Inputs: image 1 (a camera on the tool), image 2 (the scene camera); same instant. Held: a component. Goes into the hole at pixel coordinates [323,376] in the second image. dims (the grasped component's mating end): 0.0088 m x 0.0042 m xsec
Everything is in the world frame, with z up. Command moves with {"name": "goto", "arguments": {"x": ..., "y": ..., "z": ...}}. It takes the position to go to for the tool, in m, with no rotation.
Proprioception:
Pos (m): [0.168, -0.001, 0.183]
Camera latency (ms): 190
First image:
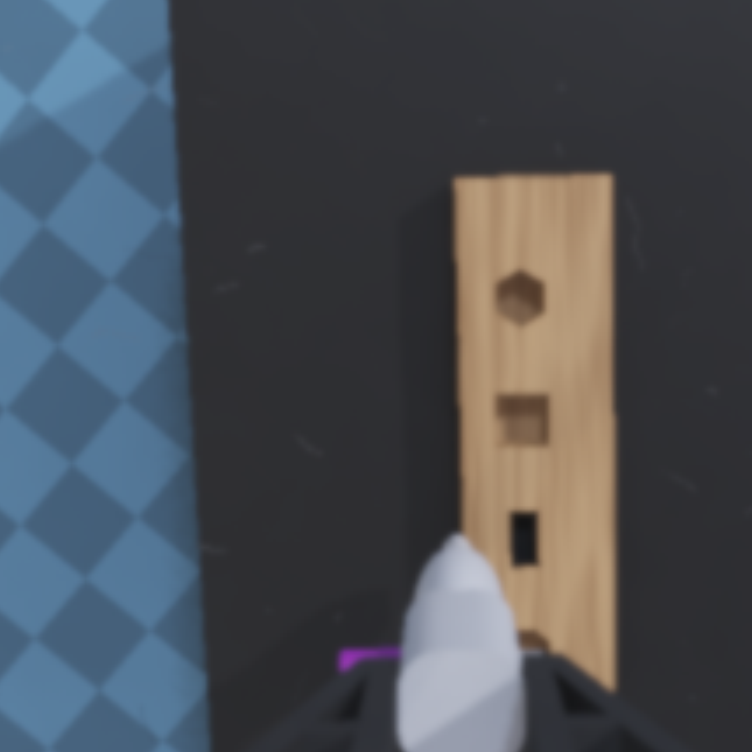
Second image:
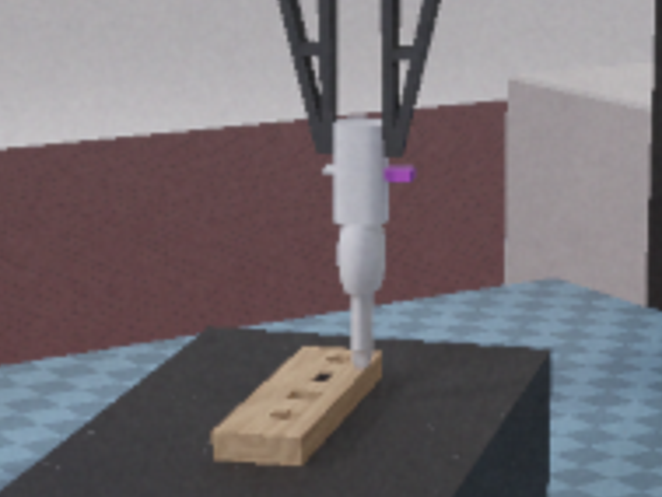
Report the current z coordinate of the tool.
0.183 m
